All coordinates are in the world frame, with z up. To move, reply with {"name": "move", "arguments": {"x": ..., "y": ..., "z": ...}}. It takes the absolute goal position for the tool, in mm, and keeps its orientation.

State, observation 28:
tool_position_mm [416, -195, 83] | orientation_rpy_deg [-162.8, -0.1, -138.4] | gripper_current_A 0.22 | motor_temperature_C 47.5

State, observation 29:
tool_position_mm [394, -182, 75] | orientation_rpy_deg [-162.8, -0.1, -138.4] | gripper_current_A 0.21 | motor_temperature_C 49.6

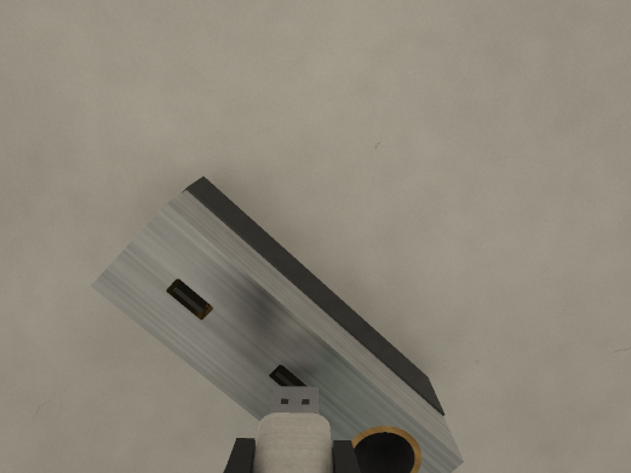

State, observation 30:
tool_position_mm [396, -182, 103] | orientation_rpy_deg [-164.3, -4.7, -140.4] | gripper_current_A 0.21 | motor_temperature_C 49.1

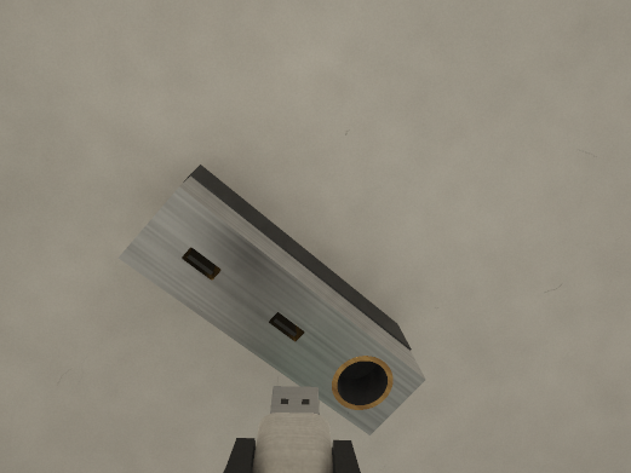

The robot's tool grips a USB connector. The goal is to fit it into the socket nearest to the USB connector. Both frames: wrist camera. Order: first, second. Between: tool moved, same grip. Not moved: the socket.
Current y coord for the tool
-182 mm
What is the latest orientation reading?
[-164.3, -4.7, -140.4]
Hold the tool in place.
{"name": "move", "arguments": {"x": 396, "y": -182, "z": 103}}
